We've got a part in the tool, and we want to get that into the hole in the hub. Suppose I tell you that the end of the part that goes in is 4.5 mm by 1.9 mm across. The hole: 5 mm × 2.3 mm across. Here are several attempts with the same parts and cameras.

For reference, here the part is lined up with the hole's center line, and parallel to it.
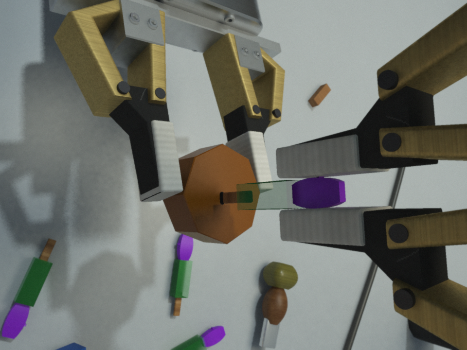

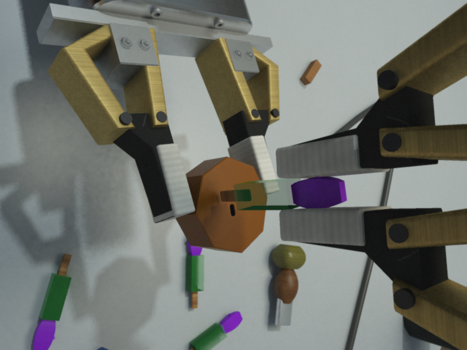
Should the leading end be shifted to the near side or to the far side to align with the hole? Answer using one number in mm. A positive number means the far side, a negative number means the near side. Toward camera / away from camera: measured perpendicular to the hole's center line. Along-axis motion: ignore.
+7.6
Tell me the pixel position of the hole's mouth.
(232, 210)
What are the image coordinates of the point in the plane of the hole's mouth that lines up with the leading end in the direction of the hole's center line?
(218, 196)

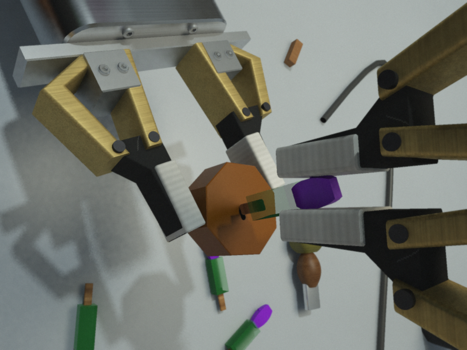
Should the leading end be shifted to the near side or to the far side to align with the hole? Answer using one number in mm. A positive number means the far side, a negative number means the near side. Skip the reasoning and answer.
+0.4
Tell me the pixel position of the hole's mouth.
(242, 214)
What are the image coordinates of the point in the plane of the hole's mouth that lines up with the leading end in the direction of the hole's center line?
(240, 209)
